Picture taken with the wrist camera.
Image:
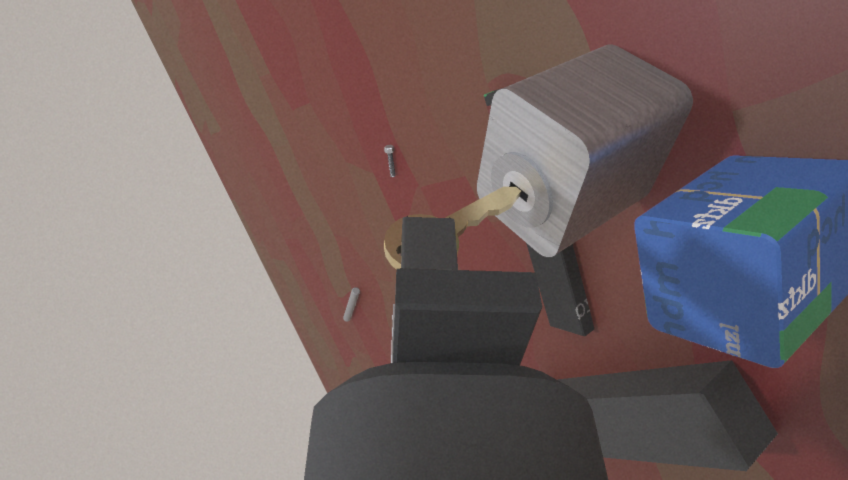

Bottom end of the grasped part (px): [517, 191]
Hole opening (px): [518, 191]
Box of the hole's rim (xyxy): [508, 180, 528, 202]
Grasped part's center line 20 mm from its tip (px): [466, 220]
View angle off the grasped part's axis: 52°
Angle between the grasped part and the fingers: 52°

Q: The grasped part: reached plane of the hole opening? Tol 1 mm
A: Yes
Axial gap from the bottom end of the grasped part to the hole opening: 0.2 mm
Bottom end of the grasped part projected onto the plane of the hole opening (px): [518, 191]

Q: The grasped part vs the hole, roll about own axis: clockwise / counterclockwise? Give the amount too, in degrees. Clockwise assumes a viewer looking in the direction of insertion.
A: 0°

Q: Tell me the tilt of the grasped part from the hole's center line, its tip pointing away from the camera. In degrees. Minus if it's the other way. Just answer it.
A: 0
